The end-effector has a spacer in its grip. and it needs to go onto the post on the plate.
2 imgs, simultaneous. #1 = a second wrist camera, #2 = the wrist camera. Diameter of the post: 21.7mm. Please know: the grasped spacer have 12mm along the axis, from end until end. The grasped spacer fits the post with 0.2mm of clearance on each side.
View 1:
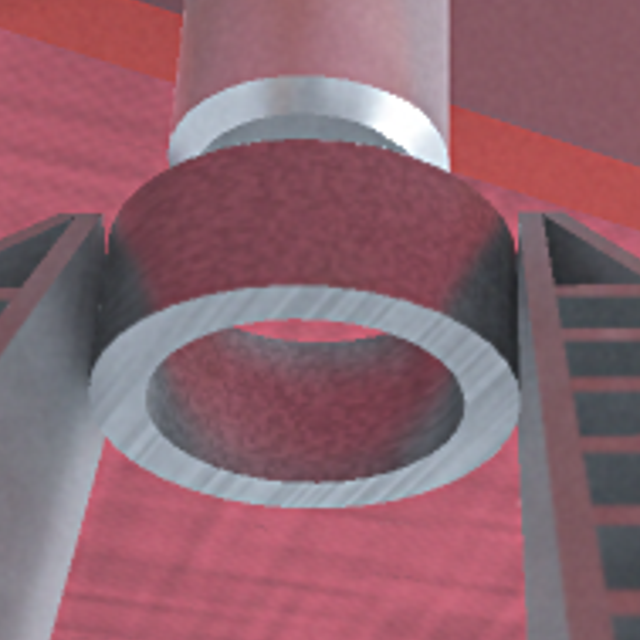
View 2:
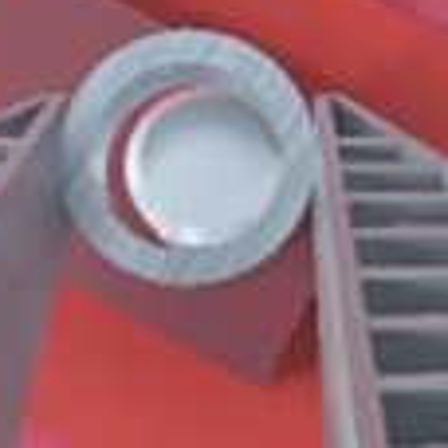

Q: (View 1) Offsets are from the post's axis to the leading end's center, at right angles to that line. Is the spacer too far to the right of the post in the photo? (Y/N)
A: Y
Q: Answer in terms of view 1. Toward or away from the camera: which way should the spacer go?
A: Away from the camera
